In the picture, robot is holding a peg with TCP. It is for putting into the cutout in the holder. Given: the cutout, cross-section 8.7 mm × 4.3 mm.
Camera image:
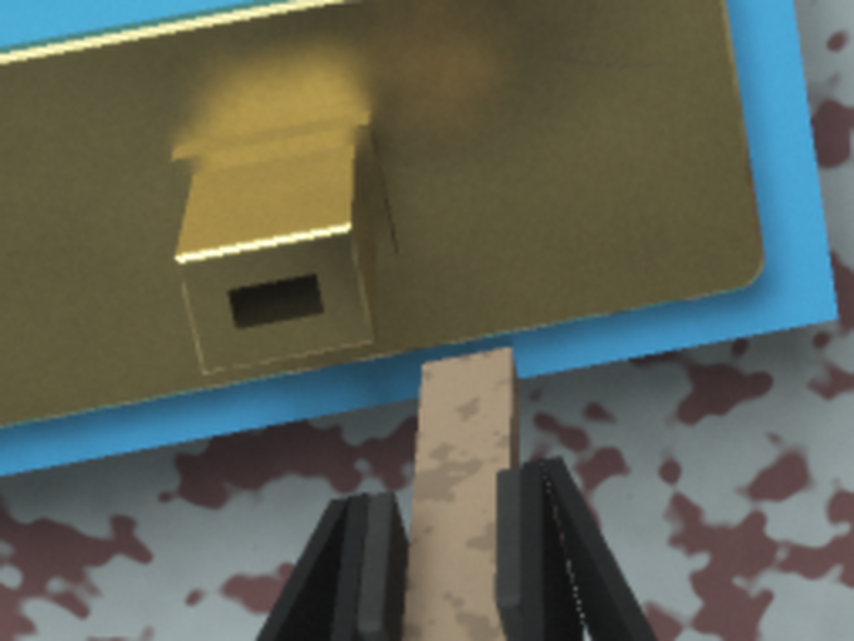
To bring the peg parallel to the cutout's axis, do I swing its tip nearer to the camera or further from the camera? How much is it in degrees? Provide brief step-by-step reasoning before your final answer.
If it were straight, the peg would be seen about 28° from end-on
It's seen about 33° from end-on
Its rear end leans 33 - 28 = 5° further from the camera, so its tip points nearer to the camera
So: further, 5°
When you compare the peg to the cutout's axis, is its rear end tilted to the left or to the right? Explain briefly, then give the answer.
Tip at [471, 370]
30 mm back along its center line: [464, 575]
If it were straight, that would be at [485, 547]
The difference has a component of 20.5 px to the left
At about 12.42 px/mm, that's 20.5 / 12.42 = 1.7 mm
Its rear end leans asin(1.7 / 30) = 3° that way, so its tip points to the right
So: left
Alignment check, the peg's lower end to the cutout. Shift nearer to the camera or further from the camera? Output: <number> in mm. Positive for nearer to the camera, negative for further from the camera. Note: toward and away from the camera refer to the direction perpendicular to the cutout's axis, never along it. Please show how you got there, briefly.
Tip at [471, 370], cutout at [276, 301]
Gap along the axis ≈ 7.8 mm
Pushed straight in, it lands at [468, 332]
Its miss has a component of 31.4 px further from the camera
Scale that way ≈ 9.44 px/mm
Offset = 31.4 / 9.44 = 3.3 mm
So: 3.3
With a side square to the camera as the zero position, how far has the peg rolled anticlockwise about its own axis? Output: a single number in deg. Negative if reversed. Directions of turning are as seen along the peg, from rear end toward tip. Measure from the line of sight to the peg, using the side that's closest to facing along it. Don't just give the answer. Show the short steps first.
Across its tip, its midline runs from [433, 377] to [509, 363]
Square to the camera, that would run from [432, 369] to [510, 371]
So it's rolled about 15° anticlockwise
So: 15
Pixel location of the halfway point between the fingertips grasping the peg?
[468, 561]
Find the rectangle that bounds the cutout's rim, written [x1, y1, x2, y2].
[226, 273, 324, 329]
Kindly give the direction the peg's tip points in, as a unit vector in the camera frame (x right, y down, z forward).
[-0.02, -0.34, 0.94]
